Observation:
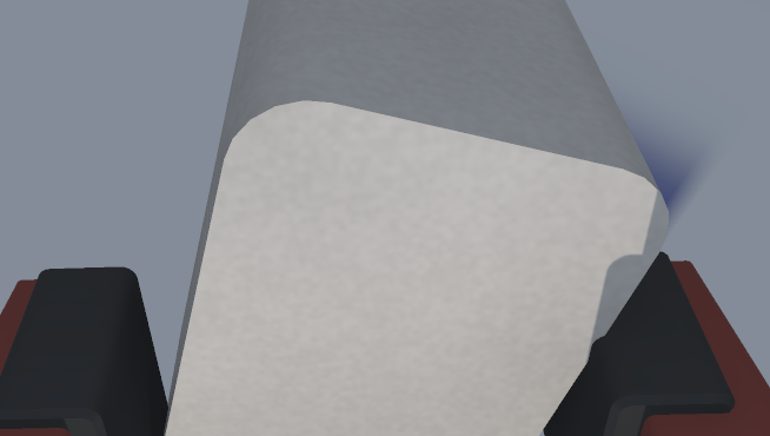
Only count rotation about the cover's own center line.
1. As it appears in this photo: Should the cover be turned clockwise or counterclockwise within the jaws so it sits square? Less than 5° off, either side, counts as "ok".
counterclockwise
